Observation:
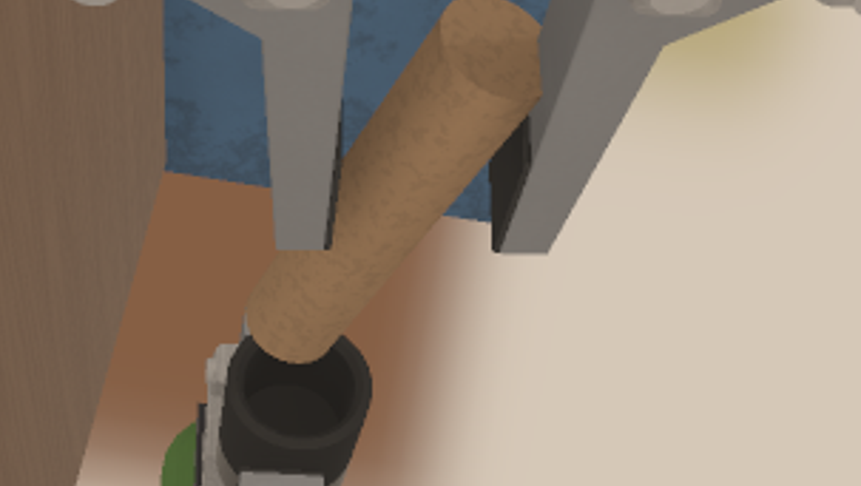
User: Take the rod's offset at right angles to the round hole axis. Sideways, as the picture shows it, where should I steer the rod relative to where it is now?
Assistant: Further right

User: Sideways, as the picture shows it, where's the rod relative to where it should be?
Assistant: Too far left

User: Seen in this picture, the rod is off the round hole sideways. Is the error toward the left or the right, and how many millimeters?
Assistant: Toward the left, 3.0 mm

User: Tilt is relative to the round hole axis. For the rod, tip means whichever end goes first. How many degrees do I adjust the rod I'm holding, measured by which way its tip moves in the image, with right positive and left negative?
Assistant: 15°

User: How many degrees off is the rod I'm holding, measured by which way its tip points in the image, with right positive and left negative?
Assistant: -15°

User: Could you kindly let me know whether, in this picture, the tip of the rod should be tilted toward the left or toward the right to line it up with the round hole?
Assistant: The tip should be tilted toward the right.

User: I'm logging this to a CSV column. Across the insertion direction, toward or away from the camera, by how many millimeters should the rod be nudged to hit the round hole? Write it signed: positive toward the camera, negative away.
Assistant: 3.8
